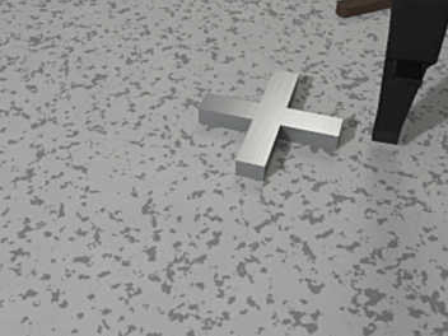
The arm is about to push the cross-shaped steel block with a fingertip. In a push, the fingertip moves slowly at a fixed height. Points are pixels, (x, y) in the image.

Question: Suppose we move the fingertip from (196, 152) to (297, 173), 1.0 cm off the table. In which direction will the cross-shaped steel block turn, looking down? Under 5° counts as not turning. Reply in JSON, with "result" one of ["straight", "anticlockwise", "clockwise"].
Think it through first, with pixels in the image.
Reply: In the image, it goes mostly right.
The center of mass is at (269, 121).
The push's line passes below the center of mass.
Pushing right, below the center of mass, turns it counterclockwise.
Answer: {"result": "anticlockwise"}
